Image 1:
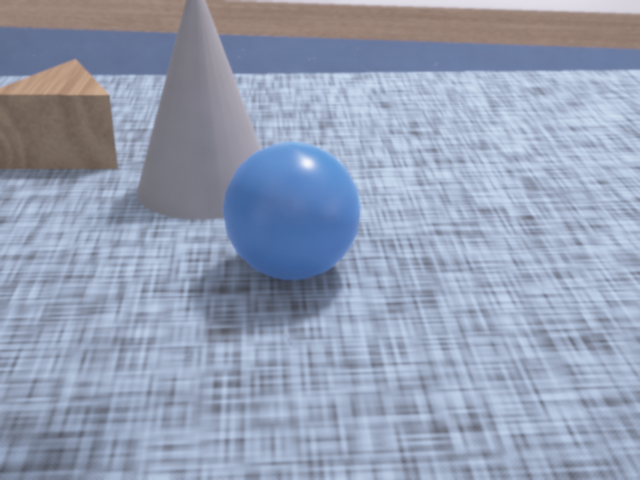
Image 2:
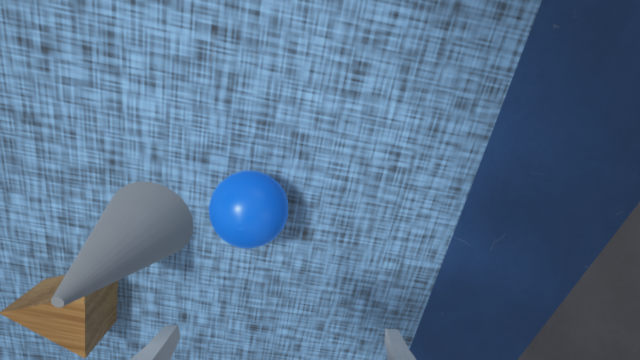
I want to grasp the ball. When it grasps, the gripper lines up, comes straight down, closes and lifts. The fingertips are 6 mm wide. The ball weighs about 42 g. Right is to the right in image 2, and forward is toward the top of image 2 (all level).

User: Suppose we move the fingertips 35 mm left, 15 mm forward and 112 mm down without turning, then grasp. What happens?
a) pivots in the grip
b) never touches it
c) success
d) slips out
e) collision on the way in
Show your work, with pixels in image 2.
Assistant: Open fingertips: (196, 173) and (297, 175)
Their height above the table: 26 mm
Way in: clear.
The fingers overlap it by 14 mm from their tips.
They meet a corner or a slope.
That's too steep for friction to hold.
Answer: d
